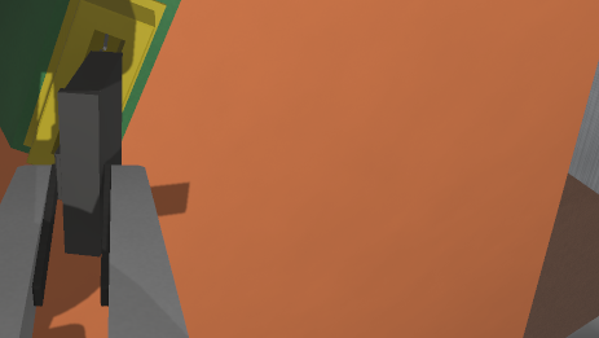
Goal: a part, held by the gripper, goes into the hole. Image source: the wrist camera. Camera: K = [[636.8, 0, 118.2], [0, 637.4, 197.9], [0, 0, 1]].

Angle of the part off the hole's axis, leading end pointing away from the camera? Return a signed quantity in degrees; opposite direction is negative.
2
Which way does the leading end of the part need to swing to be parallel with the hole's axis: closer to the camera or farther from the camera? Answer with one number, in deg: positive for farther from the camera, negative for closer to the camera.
-2
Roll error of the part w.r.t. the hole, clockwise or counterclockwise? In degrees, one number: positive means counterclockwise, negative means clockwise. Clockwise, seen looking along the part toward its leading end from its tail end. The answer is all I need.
20
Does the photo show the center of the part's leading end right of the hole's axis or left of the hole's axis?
right
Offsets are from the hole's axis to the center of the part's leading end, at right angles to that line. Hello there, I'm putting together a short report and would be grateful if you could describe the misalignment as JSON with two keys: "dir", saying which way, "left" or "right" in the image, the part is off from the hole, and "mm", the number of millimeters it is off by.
{"dir": "right", "mm": 5}
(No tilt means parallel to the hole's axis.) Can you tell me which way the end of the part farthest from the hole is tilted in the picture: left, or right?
Left
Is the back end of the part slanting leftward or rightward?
It slants leftward.
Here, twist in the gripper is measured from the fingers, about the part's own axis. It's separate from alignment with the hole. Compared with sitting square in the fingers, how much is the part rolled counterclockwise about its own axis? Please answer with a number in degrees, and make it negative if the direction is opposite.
0
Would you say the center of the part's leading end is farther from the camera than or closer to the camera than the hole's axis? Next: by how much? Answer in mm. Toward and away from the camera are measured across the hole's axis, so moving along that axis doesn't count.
1 mm farther
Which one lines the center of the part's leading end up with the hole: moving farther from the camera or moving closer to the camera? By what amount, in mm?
1 mm closer
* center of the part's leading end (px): [107, 123]
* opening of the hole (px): [86, 100]
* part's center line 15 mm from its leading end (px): [92, 153]
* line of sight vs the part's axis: 26 degrees
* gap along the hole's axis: 8 mm
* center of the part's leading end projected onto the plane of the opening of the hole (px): [108, 108]
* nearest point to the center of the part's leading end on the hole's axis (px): [83, 115]
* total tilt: 9 degrees
